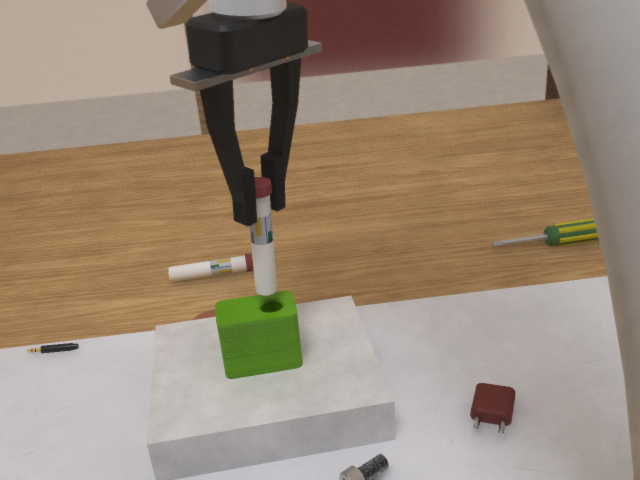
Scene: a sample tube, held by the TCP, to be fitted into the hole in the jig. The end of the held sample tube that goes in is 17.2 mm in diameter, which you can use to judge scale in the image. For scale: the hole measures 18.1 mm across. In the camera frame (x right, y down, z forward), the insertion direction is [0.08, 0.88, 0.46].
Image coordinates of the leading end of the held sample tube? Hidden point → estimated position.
(266, 290)
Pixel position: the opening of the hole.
(271, 305)
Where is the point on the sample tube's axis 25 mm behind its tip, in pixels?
(264, 263)
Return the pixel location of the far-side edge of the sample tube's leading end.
(265, 285)
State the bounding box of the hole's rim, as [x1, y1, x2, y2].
[260, 299, 282, 311]
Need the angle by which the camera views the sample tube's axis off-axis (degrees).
57
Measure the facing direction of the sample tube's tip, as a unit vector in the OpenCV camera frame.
[0.03, 0.86, 0.51]
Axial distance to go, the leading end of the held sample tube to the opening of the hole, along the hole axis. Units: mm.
12.5 mm
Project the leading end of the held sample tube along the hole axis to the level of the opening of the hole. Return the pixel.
(268, 303)
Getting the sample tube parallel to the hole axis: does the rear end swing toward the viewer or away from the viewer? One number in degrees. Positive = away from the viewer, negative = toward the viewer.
3
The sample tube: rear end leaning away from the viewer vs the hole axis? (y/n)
No
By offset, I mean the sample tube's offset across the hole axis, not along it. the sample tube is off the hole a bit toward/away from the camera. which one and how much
away, 2.8 mm
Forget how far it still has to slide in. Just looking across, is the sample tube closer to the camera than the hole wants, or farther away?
farther away
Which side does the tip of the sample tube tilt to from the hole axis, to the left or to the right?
Left
